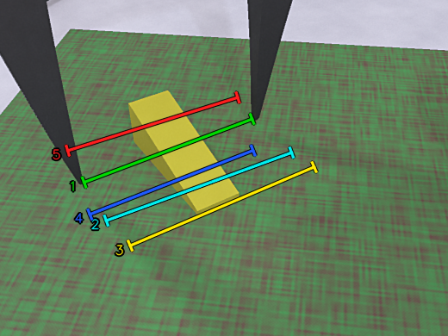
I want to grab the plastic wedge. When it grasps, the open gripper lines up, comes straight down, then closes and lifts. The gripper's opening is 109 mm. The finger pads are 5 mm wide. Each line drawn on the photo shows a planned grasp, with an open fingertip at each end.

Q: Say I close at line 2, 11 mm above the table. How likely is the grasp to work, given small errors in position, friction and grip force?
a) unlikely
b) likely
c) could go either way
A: a
